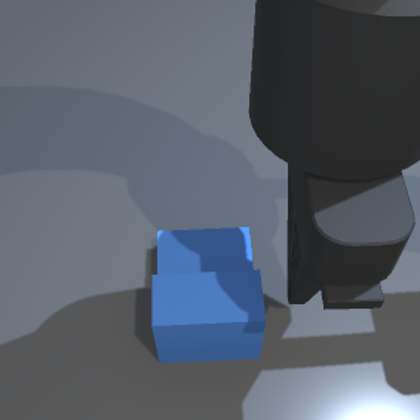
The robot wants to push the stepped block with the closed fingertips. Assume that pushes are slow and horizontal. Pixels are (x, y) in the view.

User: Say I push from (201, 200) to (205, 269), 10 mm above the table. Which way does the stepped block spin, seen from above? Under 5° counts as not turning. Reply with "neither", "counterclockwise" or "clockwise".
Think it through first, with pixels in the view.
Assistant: In the view, it goes mostly down.
The center of mass is at (206, 298). Projected to the push's height, it's at (206, 304).
The push's line passes through the center of mass.
Pushing down, through the center of mass, slides it with almost no turn.
Answer: neither
